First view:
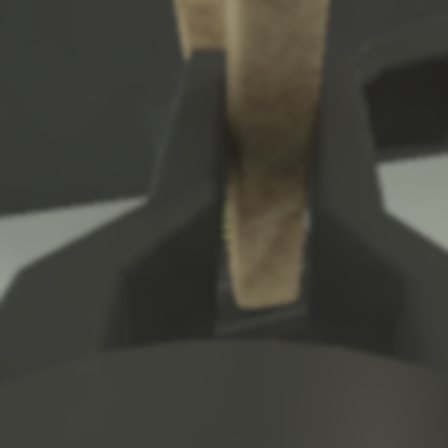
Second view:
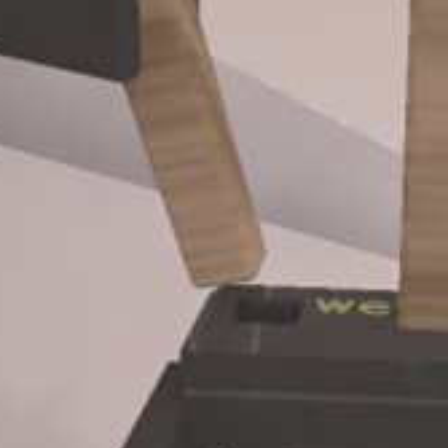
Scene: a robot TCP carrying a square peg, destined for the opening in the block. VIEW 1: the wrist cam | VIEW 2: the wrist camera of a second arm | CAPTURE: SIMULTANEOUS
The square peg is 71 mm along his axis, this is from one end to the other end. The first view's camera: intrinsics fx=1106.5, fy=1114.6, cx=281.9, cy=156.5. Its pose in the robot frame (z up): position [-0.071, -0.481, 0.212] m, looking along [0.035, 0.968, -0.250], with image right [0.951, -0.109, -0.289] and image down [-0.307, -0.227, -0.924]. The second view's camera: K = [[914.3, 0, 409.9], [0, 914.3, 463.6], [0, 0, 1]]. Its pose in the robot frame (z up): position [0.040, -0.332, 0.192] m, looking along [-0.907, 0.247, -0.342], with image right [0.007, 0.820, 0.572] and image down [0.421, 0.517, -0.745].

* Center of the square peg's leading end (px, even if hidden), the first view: (263, 278)
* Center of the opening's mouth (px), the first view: (265, 272)
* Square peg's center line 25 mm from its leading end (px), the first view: (267, 188)
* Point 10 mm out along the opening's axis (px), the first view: (259, 228)
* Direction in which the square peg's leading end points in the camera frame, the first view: [-0.03, 0.53, 0.85]
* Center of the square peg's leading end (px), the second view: (231, 272)
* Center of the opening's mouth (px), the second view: (266, 310)
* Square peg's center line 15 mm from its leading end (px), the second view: (193, 151)
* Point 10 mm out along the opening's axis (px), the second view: (263, 231)
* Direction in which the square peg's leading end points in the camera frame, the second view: [0.18, 0.81, 0.56]
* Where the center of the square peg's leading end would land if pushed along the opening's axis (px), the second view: (233, 305)
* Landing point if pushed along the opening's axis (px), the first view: (266, 297)

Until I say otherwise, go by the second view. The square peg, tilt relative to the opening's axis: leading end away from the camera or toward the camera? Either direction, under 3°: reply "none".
none

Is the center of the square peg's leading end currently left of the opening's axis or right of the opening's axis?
Left

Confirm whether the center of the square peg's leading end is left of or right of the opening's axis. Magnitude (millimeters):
4.1 mm left

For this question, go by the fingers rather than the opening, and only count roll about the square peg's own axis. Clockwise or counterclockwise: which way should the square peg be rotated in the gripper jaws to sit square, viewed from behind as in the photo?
Clockwise

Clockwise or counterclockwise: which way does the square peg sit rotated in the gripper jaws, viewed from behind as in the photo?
Counterclockwise

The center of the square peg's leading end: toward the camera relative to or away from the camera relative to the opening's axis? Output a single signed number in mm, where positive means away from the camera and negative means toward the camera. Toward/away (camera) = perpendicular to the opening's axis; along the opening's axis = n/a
1.7

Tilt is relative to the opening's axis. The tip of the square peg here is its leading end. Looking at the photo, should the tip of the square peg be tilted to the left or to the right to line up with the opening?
To the left.

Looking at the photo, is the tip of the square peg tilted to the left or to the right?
To the right.

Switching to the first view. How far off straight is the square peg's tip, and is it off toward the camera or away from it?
13°, away from the camera
